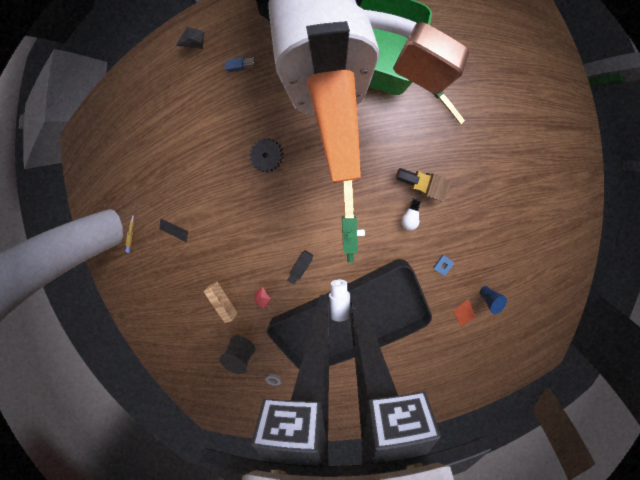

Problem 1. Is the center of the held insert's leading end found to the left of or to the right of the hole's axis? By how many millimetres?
right, 7.5 mm
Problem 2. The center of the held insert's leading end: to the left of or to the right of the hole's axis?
right
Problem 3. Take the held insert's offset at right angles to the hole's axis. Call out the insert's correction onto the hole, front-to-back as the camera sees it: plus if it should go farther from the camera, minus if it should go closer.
-6.2 mm
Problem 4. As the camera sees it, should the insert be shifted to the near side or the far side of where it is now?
the near side
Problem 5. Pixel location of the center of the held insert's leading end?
[350, 261]
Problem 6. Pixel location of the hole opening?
[338, 283]
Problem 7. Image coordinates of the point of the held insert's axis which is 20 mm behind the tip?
[349, 229]
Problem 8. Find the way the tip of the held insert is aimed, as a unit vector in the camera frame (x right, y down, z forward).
[0.06, 0.97, 0.23]
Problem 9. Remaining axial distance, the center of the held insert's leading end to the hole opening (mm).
11.3 mm
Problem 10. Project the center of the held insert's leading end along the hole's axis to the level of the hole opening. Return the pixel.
[350, 278]
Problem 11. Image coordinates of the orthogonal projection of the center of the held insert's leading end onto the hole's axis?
[338, 265]
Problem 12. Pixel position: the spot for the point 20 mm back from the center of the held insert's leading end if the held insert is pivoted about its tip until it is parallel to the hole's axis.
[349, 229]
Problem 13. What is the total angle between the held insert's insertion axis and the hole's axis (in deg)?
2.4°
